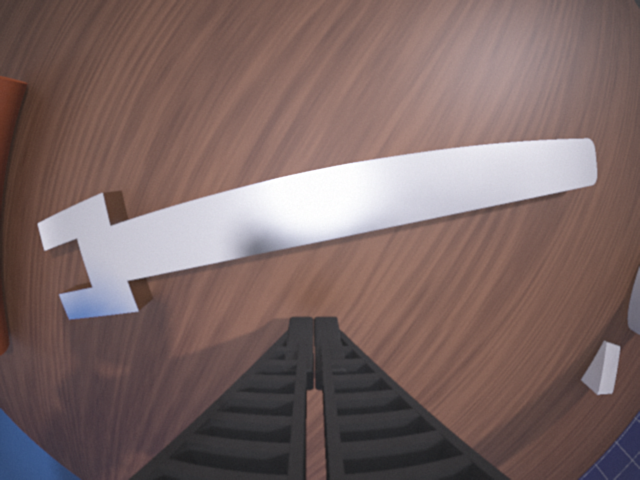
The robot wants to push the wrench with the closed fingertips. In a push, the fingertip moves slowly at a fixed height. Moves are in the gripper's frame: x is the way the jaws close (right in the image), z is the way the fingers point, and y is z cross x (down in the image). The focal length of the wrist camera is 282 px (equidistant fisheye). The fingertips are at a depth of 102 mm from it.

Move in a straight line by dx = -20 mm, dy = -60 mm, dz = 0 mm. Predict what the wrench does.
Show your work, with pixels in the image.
The push goes from (313, 325) to (251, 159).
In the image, it goes mostly up.
The center of mass is at (291, 210).
The push's line passes left of the center of mass.
Pushing up, left of the center of mass, turns it clockwise.
Answer: It slides, and turns clockwise by about 10° (seen from above).
